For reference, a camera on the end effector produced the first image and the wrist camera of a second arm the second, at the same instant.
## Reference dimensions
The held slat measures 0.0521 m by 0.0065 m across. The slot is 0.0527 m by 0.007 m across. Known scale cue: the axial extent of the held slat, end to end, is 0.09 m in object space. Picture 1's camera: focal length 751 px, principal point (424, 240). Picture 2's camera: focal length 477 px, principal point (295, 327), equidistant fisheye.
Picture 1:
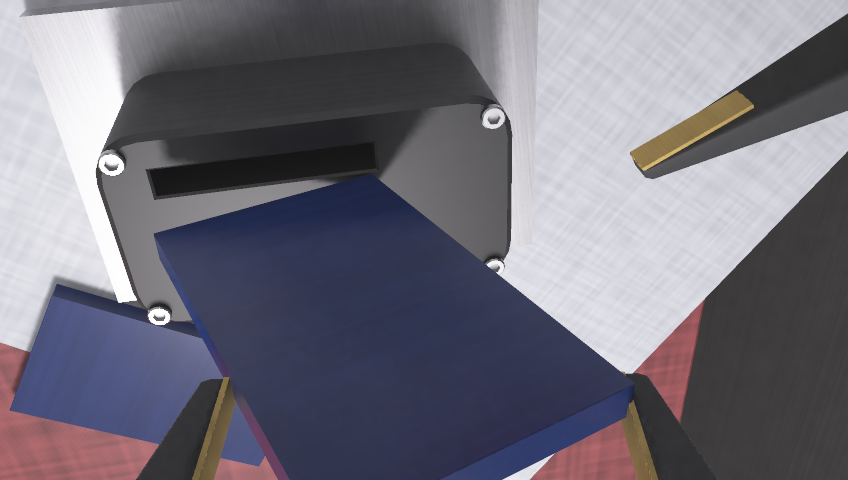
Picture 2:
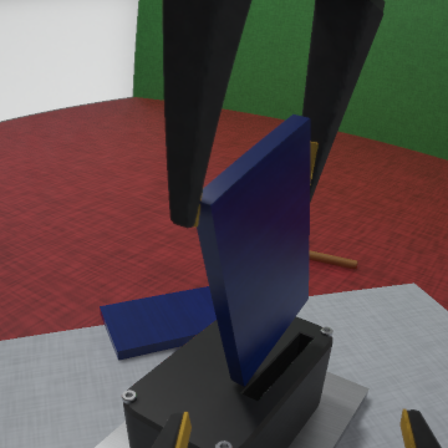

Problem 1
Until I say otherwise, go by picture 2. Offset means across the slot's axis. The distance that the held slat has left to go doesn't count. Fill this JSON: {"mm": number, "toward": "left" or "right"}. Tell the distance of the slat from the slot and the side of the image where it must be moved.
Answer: {"mm": 5.3, "toward": "right"}
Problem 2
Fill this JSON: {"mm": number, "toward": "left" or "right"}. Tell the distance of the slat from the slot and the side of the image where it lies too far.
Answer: {"mm": 5.3, "toward": "left"}
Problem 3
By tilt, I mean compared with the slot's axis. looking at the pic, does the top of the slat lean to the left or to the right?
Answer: left
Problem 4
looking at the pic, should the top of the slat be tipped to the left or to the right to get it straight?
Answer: right
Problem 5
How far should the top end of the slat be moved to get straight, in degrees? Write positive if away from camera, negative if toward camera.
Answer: +20°
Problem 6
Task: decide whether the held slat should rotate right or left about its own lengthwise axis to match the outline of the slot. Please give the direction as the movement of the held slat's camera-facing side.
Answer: right
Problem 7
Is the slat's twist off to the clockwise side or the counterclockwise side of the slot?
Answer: clockwise
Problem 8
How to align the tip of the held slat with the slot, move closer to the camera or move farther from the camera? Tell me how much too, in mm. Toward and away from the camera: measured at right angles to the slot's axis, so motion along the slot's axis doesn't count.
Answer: 2.0 mm closer
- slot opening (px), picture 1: (265, 170)
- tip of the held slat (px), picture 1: (271, 213)
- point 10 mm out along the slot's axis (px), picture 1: (265, 190)
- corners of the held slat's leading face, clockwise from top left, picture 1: (153, 233), (371, 173), (373, 197), (159, 259)
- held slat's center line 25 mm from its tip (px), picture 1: (313, 262)
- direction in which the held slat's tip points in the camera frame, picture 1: [-0.50, -0.42, 0.75]
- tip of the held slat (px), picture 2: (271, 337)
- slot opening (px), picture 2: (281, 362)
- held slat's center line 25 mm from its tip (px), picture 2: (268, 299)
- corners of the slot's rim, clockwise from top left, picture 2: (300, 332), (313, 337), (257, 399), (242, 392)
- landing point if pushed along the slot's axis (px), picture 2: (269, 358)
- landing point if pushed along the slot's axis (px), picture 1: (271, 190)
